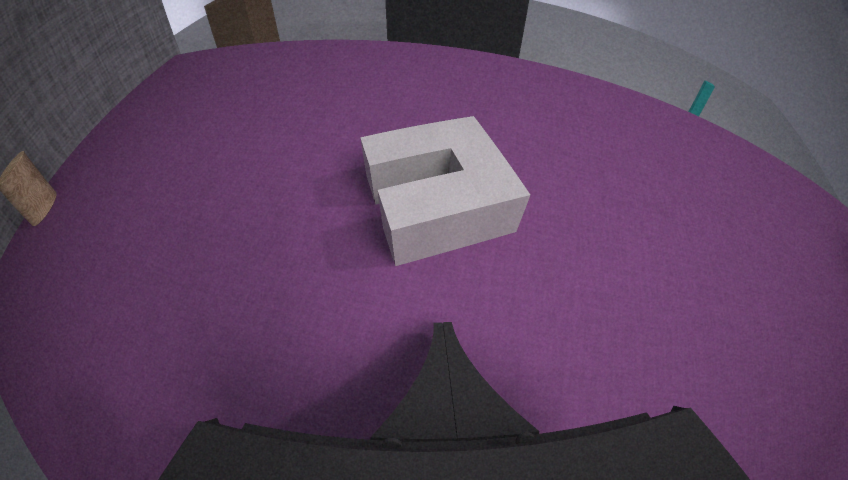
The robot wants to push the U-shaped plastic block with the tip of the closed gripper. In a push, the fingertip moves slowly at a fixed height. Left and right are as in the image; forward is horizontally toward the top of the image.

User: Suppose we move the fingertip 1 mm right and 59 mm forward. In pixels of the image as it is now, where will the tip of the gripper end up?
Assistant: (441, 227)

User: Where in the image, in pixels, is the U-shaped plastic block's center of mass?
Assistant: (442, 182)

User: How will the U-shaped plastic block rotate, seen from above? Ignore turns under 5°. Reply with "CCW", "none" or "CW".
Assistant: none
